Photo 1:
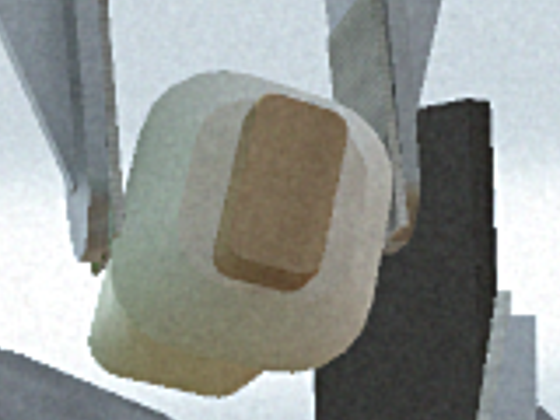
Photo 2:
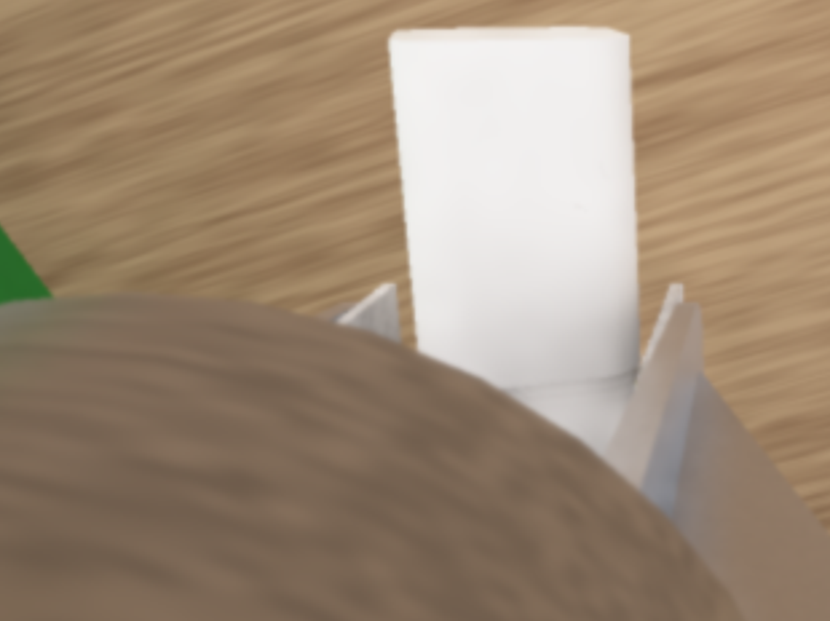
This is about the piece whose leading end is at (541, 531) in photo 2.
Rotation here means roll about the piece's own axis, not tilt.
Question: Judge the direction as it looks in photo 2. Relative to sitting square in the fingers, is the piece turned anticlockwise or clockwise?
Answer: Anticlockwise
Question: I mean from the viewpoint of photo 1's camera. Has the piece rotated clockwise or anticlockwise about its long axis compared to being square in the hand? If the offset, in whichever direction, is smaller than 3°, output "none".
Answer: Clockwise
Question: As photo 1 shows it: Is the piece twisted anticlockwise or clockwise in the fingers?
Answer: Clockwise
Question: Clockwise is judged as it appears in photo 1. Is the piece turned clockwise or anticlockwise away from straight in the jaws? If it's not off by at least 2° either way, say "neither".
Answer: Clockwise
